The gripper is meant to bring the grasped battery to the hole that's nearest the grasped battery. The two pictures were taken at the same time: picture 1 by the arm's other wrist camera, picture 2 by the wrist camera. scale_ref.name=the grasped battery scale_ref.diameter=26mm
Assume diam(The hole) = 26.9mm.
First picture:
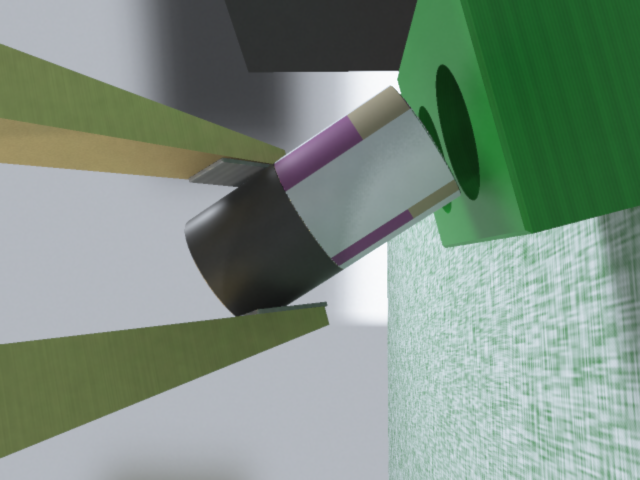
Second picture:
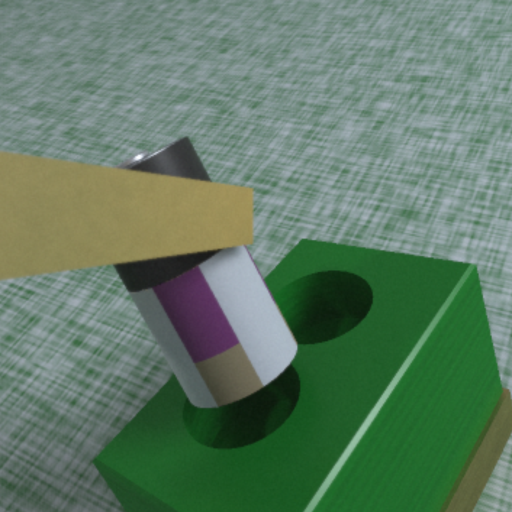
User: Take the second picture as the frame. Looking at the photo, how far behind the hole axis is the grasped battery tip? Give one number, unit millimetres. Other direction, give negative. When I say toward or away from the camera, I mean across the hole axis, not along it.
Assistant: +0.9
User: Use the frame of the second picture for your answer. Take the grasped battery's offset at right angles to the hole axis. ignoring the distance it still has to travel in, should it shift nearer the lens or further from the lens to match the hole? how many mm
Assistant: nearer the lens, 0.9 mm
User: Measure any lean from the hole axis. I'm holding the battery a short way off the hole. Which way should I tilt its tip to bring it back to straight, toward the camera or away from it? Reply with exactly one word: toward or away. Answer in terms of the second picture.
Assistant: away
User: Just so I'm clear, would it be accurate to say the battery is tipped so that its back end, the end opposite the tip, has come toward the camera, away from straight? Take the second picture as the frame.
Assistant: No
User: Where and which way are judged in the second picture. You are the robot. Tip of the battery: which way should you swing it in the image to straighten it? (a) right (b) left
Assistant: b
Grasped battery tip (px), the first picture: [426, 139]
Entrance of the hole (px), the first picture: [456, 133]
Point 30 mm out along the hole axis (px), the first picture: [307, 174]
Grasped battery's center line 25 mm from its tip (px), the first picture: [321, 208]
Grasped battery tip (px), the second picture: [243, 370]
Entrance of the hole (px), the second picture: [240, 397]
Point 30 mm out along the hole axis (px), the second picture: [189, 291]
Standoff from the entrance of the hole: 5.4 mm
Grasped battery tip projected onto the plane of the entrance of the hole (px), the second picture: [251, 388]
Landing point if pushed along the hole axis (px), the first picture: [452, 132]
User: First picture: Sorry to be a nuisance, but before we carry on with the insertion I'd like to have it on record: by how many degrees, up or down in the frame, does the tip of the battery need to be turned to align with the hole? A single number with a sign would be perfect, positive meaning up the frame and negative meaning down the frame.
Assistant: -18.3°
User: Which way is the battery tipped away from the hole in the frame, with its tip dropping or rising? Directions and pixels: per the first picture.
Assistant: rising
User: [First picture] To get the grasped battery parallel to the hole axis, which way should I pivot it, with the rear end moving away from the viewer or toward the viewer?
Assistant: Toward
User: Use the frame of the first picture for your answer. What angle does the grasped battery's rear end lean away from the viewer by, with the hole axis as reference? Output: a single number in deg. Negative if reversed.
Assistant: +4.5
